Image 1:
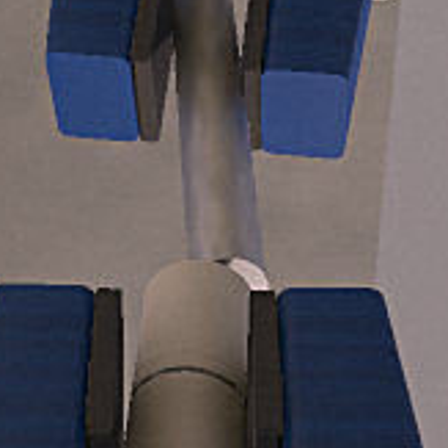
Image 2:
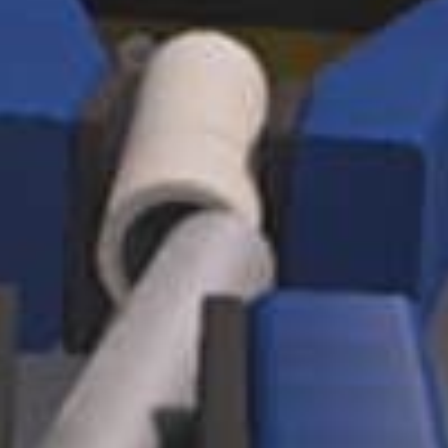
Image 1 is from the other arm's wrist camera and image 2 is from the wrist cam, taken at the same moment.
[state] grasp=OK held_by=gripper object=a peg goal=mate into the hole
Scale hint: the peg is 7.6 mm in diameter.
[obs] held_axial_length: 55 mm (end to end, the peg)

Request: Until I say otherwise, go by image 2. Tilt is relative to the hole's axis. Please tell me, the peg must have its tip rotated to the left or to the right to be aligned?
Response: To the left.

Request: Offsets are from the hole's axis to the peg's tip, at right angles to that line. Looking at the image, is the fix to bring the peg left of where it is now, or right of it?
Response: The fix is to bring it left.

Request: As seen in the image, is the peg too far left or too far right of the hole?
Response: Too far right
